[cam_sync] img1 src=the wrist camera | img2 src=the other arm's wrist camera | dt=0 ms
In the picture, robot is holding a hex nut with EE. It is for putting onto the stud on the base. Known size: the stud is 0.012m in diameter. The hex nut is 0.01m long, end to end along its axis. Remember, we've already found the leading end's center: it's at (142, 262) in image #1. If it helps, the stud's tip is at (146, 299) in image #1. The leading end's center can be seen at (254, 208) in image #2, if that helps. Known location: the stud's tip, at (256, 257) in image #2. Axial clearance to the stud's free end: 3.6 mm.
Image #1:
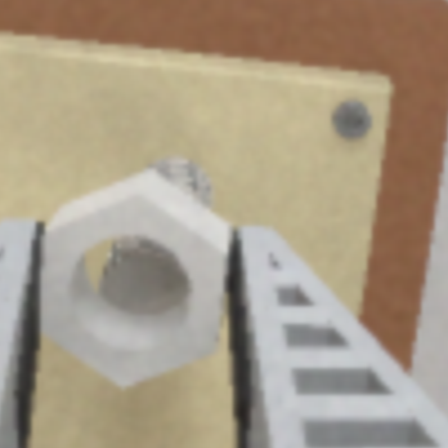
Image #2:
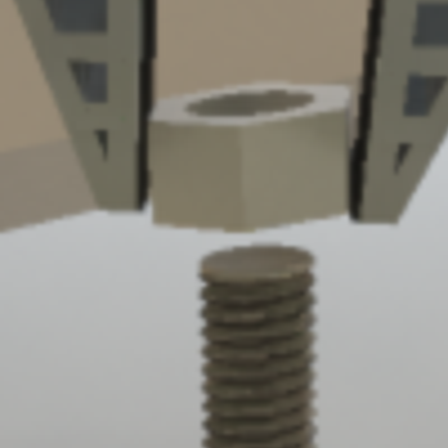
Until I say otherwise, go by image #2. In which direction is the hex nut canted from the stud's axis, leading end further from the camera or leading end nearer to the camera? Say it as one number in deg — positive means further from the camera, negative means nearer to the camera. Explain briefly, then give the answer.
If it were straight, the hex nut would be seen about 78° from end-on
It's seen about 78° from end-on
Its back end leans 78 - 78 = 0°
Answer: 0

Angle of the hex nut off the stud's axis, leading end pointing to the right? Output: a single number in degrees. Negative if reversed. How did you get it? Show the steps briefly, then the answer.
Leading end at (254, 208)
10 mm back along its center line: (249, 105)
If it were straight, that would be at (252, 105)
The difference has a component of 2.7 px to the left
At about 10.24 px/mm, that's 2.7 / 10.24 = 0.3 mm
Its back end leans asin(0.3 / 10) = 2° that way, so its leading end points to the right
Answer: 2

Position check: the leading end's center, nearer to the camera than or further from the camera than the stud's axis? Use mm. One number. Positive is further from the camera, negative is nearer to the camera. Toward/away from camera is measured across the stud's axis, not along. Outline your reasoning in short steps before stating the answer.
Image #2: leading end at (254, 208), stud at (256, 257)
Image #1: leading end at (142, 262), stud at (146, 299)
Let g be the gap along the axis, d the offset away from image #2's camera, and s the offset to the right in image #2
s ≈ -0.2 mm
In image #2 it looks 4.8 mm out along the axis: 0.97 g + 0.23 d = 4.8
In image #1 it looks -3.9 mm out along the axis: 0.35 g - 0.91 d - 0.22 s = -3.9
Solving: g = 3.6 mm, d = 5.7 mm
Answer: 5.7
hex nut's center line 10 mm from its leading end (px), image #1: (130, 292)
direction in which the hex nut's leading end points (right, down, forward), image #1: [0.02, -0.24, 0.97]
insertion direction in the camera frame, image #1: [0.00, -0.23, 0.97]
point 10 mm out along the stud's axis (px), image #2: (255, 154)
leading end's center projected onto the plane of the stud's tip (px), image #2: (254, 244)
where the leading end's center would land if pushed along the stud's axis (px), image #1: (145, 252)

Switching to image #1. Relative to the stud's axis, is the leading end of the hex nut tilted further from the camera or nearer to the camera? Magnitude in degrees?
1° nearer
